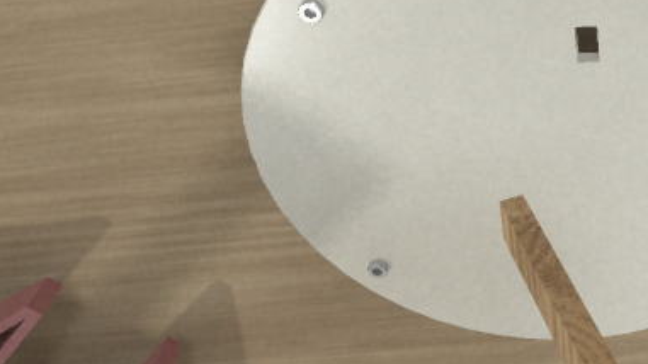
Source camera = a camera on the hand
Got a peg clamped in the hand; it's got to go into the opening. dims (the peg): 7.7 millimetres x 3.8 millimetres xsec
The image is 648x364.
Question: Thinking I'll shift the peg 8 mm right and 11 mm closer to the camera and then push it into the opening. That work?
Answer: No. Tilt the peg's back end 25 degrees left and 9 degrees farther from the camera, pivoting on its tip. Then make that move, and push it straight in.
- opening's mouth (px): x=587, y=44
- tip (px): x=513, y=216
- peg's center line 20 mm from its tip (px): x=558, y=303
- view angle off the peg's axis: 43 degrees
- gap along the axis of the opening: 34 mm
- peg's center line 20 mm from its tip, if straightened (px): x=493, y=323
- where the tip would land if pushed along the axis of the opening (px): x=537, y=86
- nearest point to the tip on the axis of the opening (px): x=573, y=170
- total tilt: 27 degrees
